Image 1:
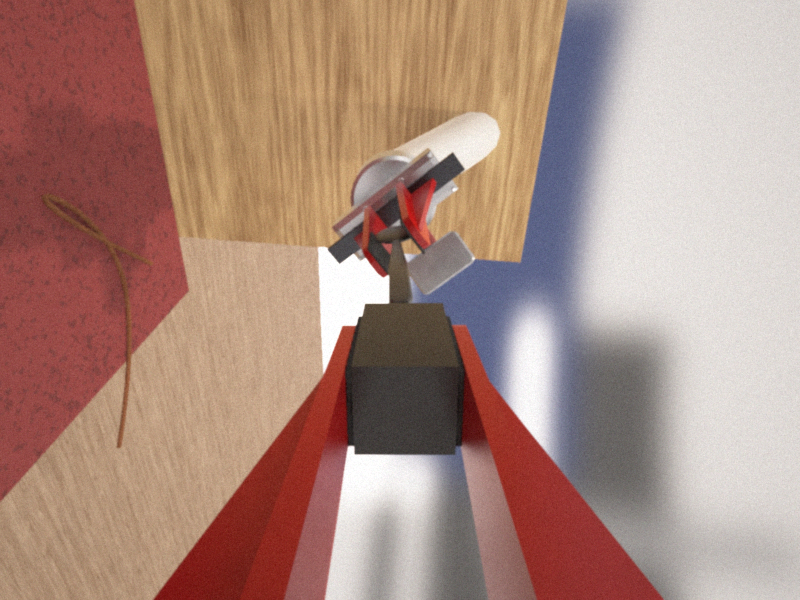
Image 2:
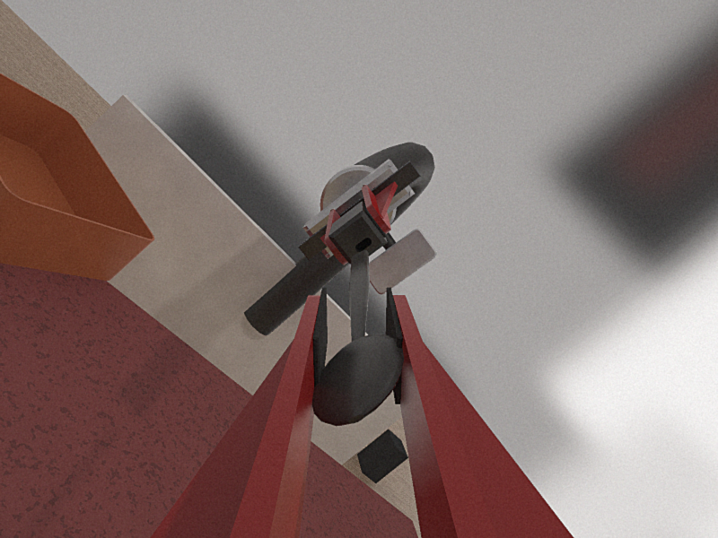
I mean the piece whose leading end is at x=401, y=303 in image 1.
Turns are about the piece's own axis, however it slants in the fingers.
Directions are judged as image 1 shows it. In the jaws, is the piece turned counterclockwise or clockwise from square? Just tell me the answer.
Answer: Clockwise
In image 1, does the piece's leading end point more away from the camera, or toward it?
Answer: Toward
